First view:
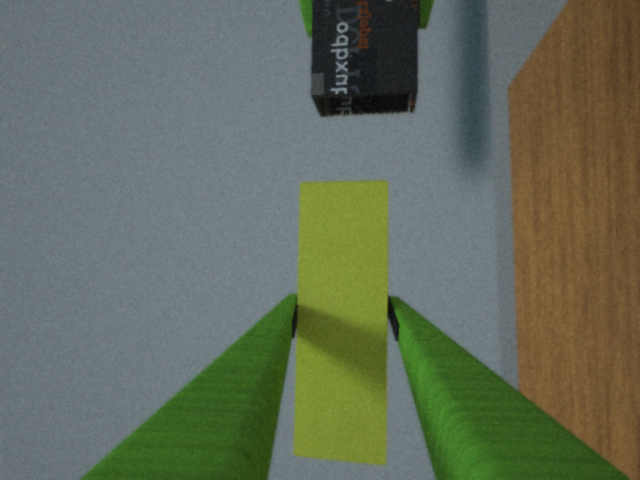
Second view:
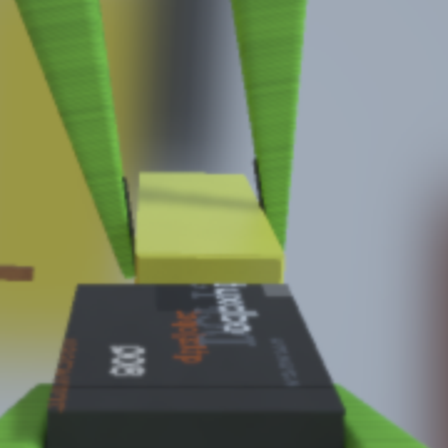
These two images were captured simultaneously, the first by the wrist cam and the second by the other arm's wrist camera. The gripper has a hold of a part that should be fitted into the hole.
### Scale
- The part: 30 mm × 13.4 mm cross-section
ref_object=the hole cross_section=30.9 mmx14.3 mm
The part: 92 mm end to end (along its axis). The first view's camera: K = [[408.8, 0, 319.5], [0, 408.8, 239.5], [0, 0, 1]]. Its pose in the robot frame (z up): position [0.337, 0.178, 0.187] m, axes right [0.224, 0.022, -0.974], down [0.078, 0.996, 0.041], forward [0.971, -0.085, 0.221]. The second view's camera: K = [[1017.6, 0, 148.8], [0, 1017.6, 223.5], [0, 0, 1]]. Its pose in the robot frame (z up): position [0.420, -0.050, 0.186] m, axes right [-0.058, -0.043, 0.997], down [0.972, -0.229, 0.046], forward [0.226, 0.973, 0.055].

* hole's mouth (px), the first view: (364,105)
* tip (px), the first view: (345,184)
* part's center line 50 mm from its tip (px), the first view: (343,327)
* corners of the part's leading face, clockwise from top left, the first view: (302,181), (385,180), (386,187), (309,188)
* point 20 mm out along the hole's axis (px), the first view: (364,159)
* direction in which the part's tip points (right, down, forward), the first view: [0.02, -1.00, 0.08]
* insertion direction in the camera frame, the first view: [0.02, -1.00, 0.08]
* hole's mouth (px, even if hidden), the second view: (181,336)
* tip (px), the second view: (209,286)
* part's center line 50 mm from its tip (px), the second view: (197,229)
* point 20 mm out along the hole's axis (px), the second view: (178,301)
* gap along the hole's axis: 29 mm
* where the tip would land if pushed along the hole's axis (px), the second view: (219,334)
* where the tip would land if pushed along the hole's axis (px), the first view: (346,105)

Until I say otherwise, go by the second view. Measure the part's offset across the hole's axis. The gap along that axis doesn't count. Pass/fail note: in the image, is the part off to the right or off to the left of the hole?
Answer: Off to the right

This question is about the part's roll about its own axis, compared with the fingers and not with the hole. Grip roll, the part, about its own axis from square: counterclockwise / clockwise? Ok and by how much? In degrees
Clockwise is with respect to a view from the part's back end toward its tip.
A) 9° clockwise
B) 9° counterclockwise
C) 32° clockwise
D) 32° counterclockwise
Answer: B

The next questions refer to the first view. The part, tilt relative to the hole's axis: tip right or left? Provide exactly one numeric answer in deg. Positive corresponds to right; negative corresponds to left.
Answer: 0
